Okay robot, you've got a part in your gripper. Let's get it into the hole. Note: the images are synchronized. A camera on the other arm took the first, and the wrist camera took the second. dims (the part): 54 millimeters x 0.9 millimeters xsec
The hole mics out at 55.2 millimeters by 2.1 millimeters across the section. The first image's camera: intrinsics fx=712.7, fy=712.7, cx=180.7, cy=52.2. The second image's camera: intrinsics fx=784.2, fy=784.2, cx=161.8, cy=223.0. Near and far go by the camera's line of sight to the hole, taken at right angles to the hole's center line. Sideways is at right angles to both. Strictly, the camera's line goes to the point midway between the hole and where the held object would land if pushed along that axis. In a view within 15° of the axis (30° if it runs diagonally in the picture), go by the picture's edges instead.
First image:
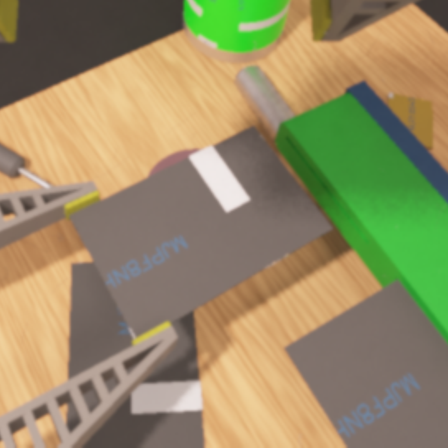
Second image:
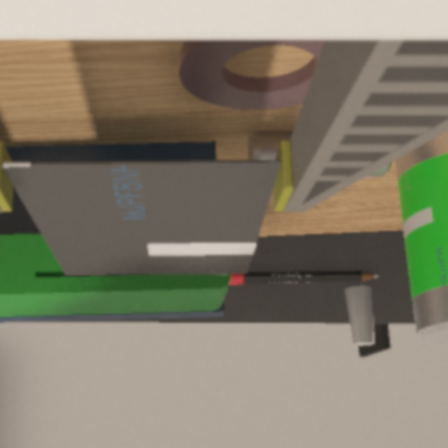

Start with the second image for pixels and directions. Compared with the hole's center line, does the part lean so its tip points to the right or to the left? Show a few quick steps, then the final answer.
Tip at [156, 273]
50 mm back along its center line: [148, 220]
If it were straight, that would be at [154, 222]
The difference has a component of 5.7 px to the left
At about 4.22 px/mm, that's 5.7 / 4.22 = 1.4 mm
Its rear end leans asin(1.4 / 50) = 2° that way, so its tip points to the right
Answer: Right
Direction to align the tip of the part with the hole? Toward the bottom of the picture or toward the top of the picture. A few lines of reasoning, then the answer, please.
Tip at [156, 273], hole at [123, 272]
Gap along the axis ≈ 10.4 mm
Pushed straight in, it lands at [156, 281]
Its miss has a component of 8.9 px toward the bottom of the picture
Scale that way ≈ 3.13 px/mm
Offset = 8.9 / 3.13 = 2.8 mm
Answer: Up
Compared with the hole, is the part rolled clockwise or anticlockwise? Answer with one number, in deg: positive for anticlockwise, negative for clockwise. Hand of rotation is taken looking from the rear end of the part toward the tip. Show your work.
Across its tip, its midline runs from [70, 273] to [242, 272]
Matched to the hole, that would run from [70, 276] to [242, 270]
So it's rolled about 2° clockwise
Answer: -2
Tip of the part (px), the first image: [291, 174]
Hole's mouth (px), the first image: [325, 187]
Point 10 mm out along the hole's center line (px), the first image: [305, 197]
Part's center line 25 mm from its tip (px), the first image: [240, 201]
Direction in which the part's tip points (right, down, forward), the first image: [0.86, -0.36, 0.37]
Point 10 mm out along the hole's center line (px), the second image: [122, 264]
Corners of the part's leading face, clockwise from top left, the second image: [70, 272], [242, 271], [242, 274], [70, 275]
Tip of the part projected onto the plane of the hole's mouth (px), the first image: [312, 164]
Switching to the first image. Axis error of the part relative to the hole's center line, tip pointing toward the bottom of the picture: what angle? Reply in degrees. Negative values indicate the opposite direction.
-2
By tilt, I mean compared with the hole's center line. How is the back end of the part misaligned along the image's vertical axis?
Tilted down
